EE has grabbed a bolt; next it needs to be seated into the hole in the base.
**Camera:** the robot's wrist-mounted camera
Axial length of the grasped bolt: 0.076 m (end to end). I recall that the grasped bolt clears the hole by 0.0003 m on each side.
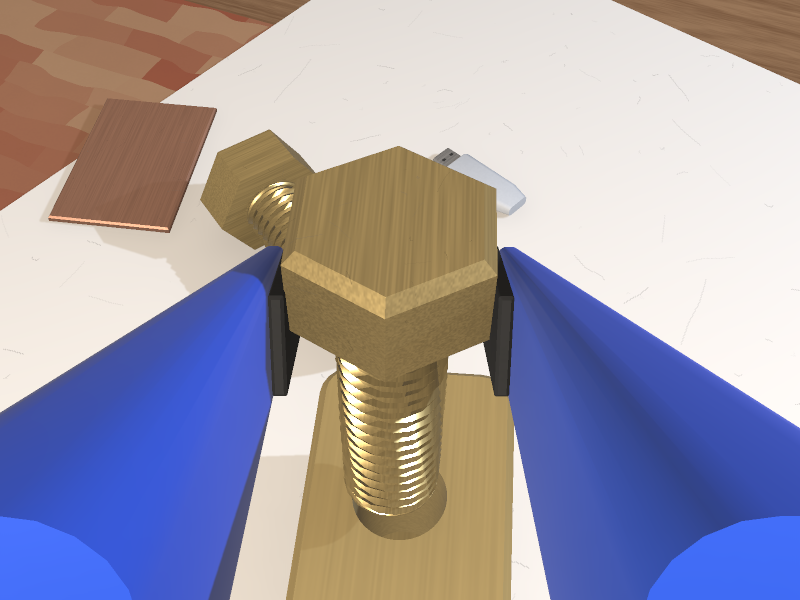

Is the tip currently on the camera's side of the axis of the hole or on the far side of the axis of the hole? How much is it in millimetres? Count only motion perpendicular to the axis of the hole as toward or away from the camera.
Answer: 0.5 mm to the camera's side

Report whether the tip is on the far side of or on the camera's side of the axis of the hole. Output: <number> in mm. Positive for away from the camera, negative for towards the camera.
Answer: -0.5

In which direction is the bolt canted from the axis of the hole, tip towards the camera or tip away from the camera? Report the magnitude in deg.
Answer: 2 degrees towards

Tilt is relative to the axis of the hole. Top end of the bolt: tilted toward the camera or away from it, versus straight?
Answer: Away

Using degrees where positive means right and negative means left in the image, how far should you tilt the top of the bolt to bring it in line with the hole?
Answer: -2°

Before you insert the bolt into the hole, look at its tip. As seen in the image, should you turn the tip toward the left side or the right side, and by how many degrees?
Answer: The right side, 2 degrees
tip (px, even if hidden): (391, 476)
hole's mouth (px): (399, 495)
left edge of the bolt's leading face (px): (347, 477)
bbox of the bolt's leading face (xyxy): [347, 438, 434, 515]
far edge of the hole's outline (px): (397, 453)
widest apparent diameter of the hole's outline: 95 px
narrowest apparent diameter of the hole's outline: 86 px
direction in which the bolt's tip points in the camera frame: [-0.01, 0.64, 0.77]
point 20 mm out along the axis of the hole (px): (398, 450)
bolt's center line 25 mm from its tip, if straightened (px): (388, 413)
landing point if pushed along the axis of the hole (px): (392, 497)
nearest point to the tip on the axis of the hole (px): (398, 473)
